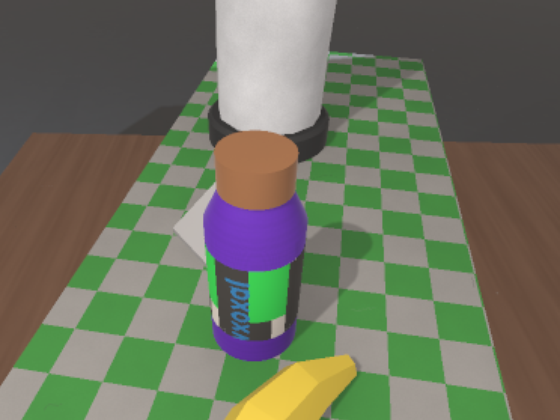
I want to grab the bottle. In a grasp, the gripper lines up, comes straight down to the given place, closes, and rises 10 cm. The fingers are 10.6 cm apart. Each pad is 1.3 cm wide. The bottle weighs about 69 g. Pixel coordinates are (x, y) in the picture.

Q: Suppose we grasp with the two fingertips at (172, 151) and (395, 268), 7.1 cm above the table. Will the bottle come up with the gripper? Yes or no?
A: Yes
